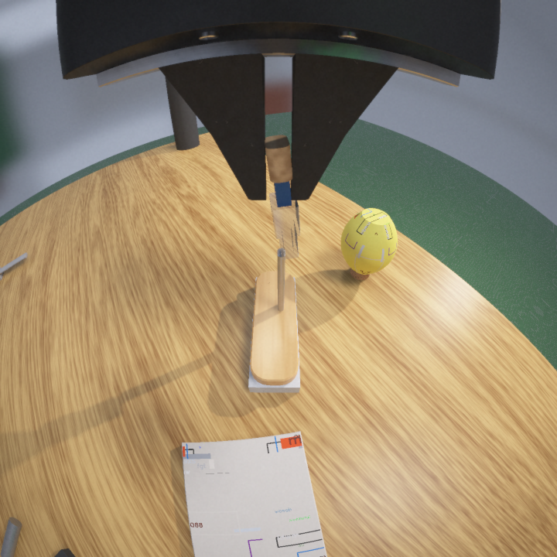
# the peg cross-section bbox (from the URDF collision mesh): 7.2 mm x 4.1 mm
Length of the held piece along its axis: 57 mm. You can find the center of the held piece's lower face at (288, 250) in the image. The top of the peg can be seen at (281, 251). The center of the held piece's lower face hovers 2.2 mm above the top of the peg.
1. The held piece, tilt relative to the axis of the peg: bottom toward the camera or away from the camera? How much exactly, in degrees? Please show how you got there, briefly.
Bottom at (288, 250)
50 mm back along its center line: (278, 158)
If it were straight, that would be at (292, 153)
The difference has a component of 4.2 px toward the camera
At about 0.88 px/mm, that's 4.2 / 0.88 = 4.8 mm
Its tail end leans asin(4.8 / 50) = 6° that way, so its bottom points away from the camera
So: away, 6 degrees
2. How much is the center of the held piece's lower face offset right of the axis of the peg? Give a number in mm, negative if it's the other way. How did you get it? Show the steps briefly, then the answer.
Bottom at (288, 250), peg at (281, 251)
Gap along the axis ≈ 2.2 mm
Pushed straight on, it lands at (288, 253)
Its miss has a component of 7.4 px right
Scale that way ≈ 1.98 px/mm
Offset = 7.4 / 1.98 = 3.7 mm
So: +3.7
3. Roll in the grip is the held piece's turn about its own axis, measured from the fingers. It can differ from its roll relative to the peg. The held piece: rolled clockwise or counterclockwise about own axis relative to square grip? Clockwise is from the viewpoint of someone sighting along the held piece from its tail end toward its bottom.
counterclockwise
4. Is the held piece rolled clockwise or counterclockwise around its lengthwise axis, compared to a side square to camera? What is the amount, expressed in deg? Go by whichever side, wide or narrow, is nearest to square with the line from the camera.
counterclockwise, 3 degrees
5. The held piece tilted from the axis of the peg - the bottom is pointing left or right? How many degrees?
right, 6 degrees
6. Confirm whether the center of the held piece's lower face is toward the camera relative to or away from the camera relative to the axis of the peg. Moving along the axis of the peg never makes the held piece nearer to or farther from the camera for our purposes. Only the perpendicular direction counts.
toward
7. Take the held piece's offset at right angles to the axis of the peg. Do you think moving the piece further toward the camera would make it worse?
Yes
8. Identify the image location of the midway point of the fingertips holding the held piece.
(278, 198)
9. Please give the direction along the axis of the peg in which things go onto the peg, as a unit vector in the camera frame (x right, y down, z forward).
[0.00, 0.68, 0.74]
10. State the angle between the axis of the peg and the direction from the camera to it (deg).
49 degrees
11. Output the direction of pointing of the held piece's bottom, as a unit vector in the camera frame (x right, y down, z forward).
[0.10, 0.60, 0.79]
